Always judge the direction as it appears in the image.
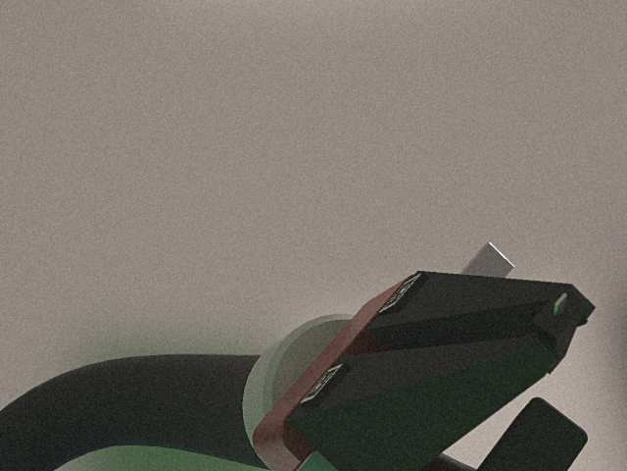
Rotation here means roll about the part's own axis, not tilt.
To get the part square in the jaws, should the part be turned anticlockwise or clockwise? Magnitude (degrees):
3.4° anticlockwise

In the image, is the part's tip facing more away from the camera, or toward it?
Toward
